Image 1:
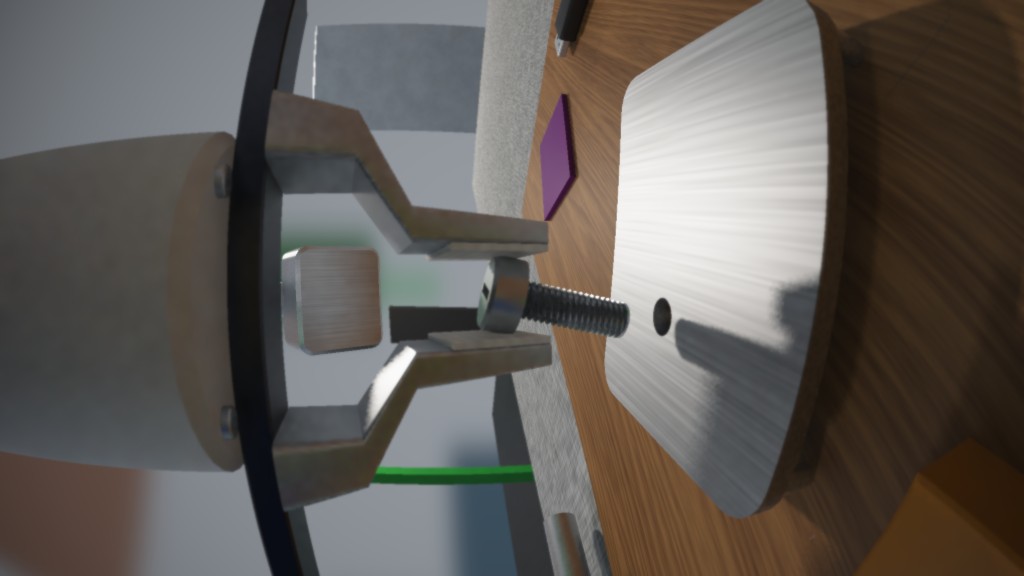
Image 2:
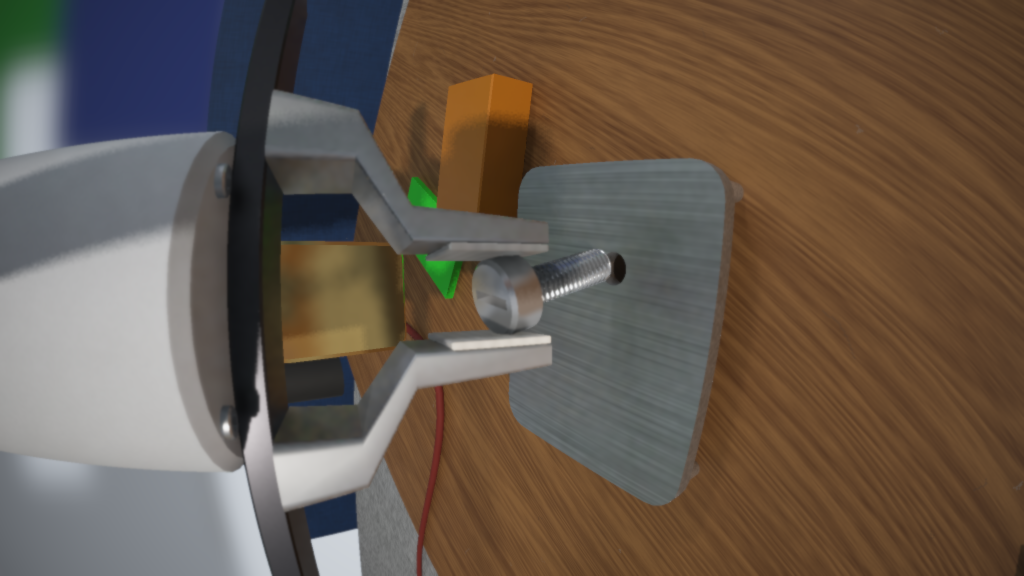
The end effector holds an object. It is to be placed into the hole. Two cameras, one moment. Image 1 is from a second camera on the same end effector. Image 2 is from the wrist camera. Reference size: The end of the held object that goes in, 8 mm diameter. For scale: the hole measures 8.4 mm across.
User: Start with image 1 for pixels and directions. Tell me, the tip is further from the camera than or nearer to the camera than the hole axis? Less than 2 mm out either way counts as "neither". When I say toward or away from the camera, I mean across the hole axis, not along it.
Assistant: Further
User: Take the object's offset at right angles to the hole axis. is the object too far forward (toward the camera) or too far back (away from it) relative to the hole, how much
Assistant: too far back, 2.9 mm
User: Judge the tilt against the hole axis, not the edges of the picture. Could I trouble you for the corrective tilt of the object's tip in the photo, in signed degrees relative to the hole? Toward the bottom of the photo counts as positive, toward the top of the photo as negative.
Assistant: -10.9°
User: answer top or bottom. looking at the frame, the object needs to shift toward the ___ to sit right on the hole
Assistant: top
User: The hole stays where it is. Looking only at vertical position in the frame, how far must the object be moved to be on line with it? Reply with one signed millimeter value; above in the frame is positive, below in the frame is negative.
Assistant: +0.8 mm
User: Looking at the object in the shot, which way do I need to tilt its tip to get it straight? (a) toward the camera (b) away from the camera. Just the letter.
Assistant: a
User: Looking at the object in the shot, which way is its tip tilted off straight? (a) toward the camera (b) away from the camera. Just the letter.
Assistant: b
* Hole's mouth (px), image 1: (661, 316)
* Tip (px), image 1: (621, 320)
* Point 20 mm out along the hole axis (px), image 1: (574, 316)
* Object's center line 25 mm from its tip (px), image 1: (509, 296)
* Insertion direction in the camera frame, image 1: [0.99, 0.02, 0.17]
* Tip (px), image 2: (599, 264)
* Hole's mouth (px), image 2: (613, 268)
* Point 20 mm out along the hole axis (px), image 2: (553, 271)
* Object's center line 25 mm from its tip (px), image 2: (511, 293)
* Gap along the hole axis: 8.3 mm
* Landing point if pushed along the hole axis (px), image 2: (621, 264)
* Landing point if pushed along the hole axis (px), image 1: (655, 320)
